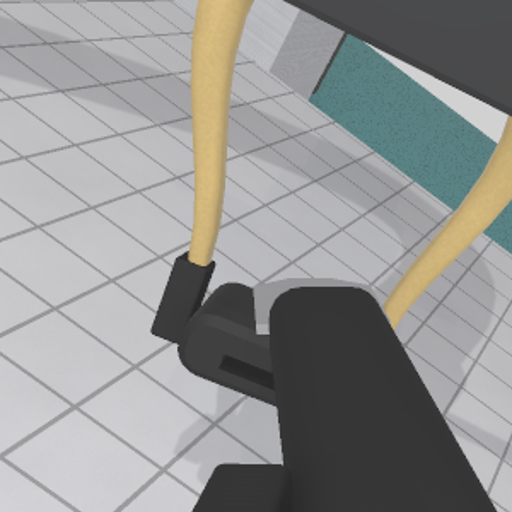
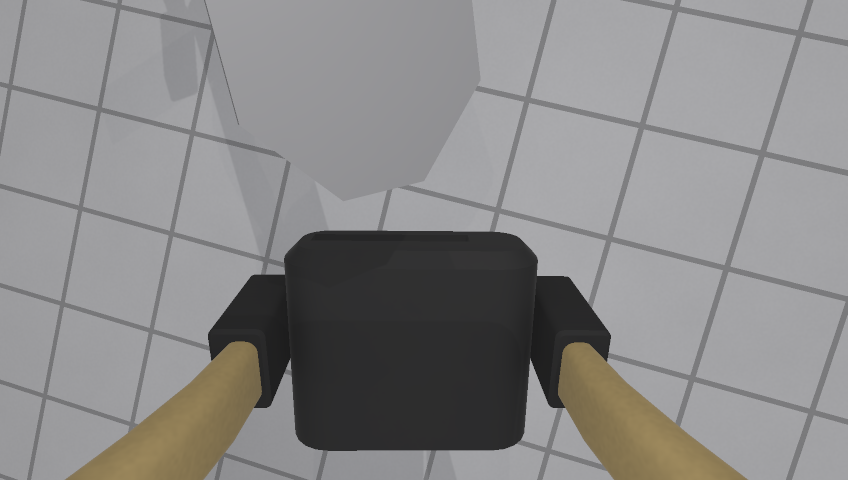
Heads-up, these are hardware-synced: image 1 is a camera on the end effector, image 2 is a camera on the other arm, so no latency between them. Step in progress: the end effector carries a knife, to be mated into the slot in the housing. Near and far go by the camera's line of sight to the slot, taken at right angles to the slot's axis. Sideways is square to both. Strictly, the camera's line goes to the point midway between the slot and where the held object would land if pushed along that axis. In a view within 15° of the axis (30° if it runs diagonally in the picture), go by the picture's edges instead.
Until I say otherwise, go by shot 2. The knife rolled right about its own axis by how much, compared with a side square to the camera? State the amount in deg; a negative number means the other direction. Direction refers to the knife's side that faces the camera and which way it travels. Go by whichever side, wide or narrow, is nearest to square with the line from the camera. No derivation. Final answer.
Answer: 16
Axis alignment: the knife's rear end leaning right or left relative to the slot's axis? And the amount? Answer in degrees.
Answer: Left, 10 degrees
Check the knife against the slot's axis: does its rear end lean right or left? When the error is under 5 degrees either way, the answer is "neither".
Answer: Left
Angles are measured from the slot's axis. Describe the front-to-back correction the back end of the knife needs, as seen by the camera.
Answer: Leaning away from the camera
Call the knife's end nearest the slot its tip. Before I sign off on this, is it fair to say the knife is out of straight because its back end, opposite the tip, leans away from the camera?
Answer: No
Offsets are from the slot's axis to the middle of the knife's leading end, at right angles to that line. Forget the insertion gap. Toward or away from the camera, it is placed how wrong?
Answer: Too much toward the camera
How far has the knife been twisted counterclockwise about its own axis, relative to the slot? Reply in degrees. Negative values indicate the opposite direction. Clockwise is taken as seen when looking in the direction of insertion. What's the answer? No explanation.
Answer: 22
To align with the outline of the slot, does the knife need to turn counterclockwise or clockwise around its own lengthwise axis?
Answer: Clockwise
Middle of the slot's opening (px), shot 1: [272, 381]
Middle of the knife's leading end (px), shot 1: [309, 280]
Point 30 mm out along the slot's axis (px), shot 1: [248, 436]
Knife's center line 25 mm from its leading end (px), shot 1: [320, 314]
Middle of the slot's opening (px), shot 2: [391, 237]
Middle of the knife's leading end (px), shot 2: [383, 190]
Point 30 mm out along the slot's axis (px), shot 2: [390, 21]
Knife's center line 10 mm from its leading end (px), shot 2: [362, 76]
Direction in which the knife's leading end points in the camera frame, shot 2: [0.15, 0.93, 0.34]
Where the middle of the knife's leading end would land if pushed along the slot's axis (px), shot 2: [384, 311]
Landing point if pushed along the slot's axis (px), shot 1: [315, 266]
